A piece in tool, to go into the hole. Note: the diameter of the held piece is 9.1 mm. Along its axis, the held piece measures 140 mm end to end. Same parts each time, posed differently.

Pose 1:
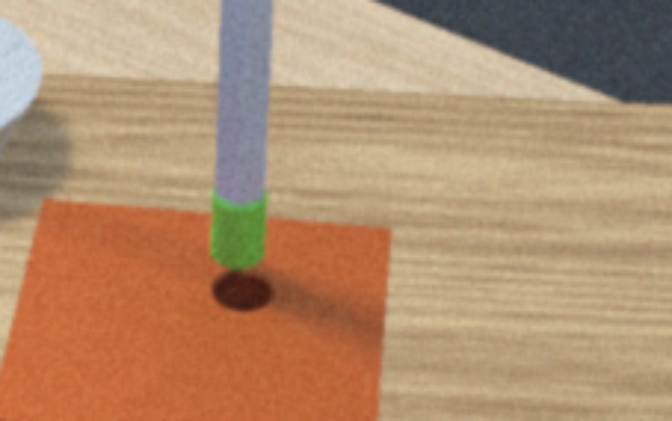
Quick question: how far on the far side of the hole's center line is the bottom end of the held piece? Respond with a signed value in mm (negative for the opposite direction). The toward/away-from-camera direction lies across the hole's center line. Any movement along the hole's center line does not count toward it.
3.7

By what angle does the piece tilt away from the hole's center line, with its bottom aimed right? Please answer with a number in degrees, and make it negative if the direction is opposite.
-0.1
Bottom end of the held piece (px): (237, 255)
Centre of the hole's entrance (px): (242, 290)
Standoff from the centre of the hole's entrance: 4.3 mm

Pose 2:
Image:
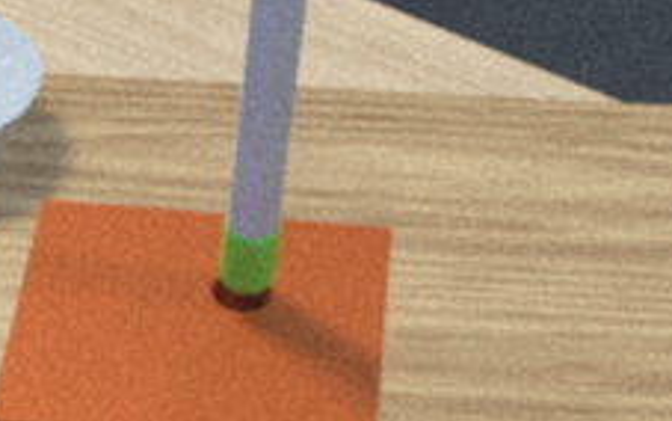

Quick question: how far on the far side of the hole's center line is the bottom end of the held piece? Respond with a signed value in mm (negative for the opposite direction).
-2.5

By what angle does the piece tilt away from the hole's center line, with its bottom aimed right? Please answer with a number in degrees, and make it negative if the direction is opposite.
-2.7
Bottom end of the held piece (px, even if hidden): (246, 276)
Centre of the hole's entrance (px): (242, 290)
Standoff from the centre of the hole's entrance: 5.4 mm
